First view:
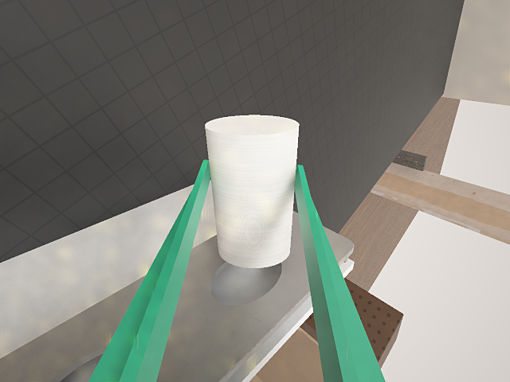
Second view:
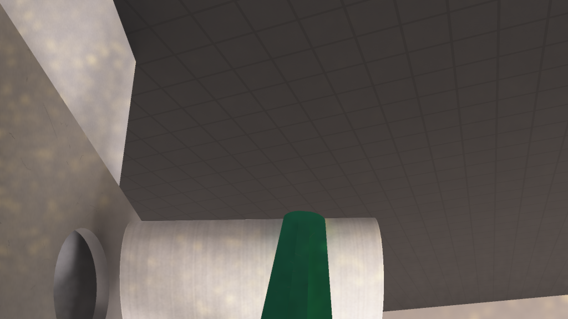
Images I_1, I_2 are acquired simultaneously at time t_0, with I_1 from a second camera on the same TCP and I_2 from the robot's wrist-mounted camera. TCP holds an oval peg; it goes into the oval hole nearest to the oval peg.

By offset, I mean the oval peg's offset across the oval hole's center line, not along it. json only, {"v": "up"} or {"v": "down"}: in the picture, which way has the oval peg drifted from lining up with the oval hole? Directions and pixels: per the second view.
{"v": "up"}

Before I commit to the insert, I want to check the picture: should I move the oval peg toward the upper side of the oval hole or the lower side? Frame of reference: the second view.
Move it toward the lower side in the picture.

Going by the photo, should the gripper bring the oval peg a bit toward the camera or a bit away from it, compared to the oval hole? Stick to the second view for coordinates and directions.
A bit toward the camera, 8.3 mm.

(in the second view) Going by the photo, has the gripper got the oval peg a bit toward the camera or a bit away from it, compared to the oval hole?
A bit away from the camera, 8.3 mm.

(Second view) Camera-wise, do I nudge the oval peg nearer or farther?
nearer
